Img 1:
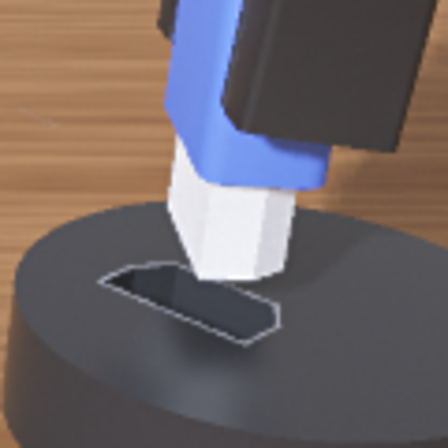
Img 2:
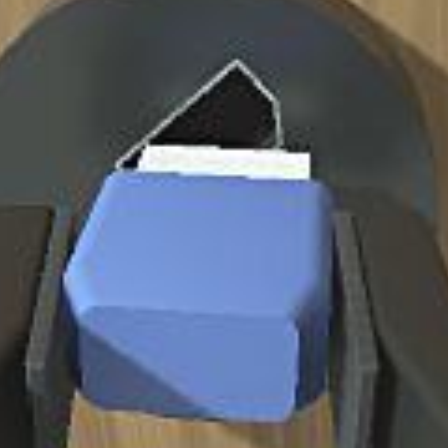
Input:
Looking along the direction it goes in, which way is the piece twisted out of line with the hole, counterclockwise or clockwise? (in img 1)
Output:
It's twisted 44.3° clockwise out of line.
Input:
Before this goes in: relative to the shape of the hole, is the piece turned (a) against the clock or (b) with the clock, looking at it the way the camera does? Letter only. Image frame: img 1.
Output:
b
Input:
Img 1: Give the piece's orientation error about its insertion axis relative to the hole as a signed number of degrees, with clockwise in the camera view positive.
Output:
44.3°
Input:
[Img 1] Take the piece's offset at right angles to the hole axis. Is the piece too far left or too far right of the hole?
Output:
right
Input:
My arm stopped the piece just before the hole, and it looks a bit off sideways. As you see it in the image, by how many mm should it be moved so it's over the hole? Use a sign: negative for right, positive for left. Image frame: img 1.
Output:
+2.5 mm
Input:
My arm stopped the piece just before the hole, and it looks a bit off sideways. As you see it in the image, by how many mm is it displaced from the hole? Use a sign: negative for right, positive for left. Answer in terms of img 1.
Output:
-2.5 mm
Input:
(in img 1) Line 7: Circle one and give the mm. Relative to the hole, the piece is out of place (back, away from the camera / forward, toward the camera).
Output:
Back, away from the camera, 4.4 mm
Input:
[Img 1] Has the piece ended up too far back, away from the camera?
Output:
Yes
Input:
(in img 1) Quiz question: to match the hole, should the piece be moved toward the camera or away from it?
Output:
Toward it
